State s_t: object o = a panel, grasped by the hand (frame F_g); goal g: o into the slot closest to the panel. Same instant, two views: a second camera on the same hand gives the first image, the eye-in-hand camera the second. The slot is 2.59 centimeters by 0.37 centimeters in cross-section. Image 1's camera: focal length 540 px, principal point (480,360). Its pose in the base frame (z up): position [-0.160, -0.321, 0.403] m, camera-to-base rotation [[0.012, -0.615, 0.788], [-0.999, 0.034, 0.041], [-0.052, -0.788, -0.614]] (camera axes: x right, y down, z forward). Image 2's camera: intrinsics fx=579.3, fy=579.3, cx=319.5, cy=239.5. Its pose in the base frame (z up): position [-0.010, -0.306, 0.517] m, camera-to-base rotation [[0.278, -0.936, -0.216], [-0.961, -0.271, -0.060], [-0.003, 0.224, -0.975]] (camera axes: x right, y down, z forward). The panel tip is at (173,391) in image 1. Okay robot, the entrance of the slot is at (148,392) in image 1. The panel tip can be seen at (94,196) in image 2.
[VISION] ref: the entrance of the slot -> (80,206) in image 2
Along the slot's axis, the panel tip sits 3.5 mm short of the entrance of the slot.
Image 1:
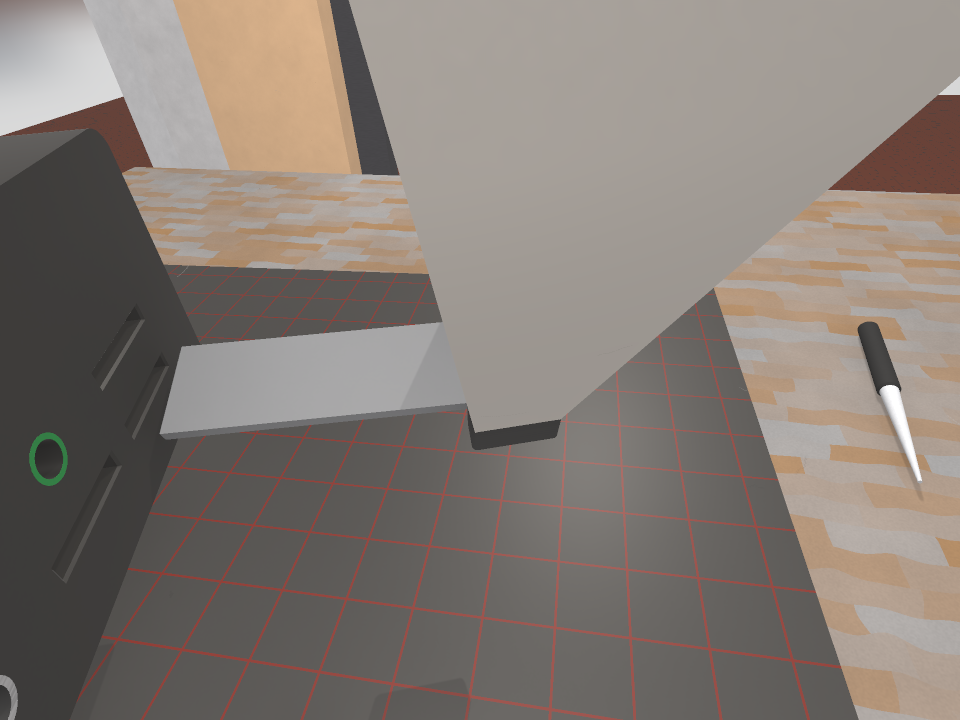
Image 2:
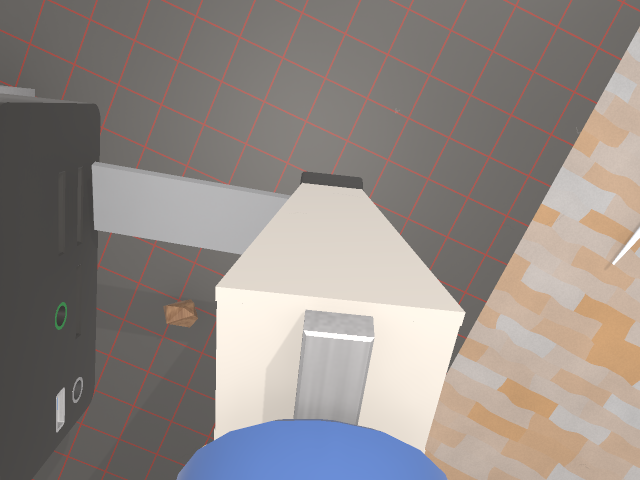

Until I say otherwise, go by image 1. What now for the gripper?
Swing the panel's tail end 2° toward the top of the picture and 3° to the far side, pivoting on its tip. Roll it 18° clockwise, as seen from its tail end. Move the panel 5 mm to the near side. Then push it straight in.
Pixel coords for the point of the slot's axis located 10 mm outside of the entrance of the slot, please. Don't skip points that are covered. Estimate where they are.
(192,386)
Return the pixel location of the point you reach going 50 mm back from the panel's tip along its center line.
(376,371)
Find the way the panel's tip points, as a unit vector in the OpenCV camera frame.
[-0.99, 0.10, -0.05]
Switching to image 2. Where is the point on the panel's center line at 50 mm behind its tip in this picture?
(237,221)
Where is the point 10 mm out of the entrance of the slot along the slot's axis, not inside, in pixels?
(109,209)
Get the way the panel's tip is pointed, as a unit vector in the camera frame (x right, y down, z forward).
[-0.99, -0.17, -0.04]
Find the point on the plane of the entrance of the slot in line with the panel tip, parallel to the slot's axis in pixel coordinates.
(84,195)
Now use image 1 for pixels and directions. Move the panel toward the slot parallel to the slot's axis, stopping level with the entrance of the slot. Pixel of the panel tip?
(158,393)
